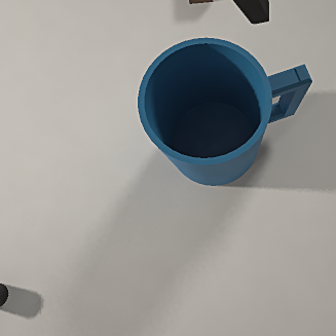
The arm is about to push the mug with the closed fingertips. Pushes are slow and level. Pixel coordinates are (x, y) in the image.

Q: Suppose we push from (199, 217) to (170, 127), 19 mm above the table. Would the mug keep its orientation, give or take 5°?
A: No
